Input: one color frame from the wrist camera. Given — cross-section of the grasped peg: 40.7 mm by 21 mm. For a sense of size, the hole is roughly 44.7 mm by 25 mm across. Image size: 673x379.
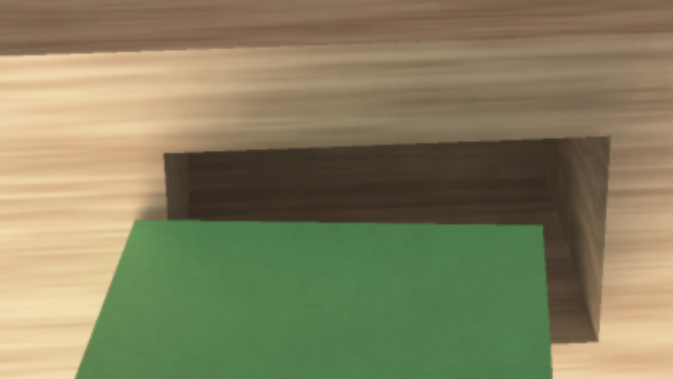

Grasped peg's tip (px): (340, 311)
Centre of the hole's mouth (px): (389, 251)
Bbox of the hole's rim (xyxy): [163, 136, 610, 361]
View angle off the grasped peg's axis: 35°
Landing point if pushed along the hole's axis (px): (338, 294)
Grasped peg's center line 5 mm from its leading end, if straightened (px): (342, 341)
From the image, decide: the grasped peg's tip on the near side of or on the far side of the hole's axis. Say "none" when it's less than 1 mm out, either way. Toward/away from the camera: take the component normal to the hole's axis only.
Far side
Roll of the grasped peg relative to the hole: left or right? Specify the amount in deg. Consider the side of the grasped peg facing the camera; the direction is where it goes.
Left, 1°
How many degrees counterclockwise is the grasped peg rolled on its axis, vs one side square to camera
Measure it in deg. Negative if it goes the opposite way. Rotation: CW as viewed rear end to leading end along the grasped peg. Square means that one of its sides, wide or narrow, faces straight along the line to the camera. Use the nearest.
+9
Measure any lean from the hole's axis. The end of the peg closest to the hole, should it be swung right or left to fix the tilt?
It should be swung left.
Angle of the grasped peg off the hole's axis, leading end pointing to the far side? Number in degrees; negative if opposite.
+1
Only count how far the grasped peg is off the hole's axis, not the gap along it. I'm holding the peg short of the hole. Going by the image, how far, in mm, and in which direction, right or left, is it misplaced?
6 mm, left
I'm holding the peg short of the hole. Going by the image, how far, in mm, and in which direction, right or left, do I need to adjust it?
6 mm, right
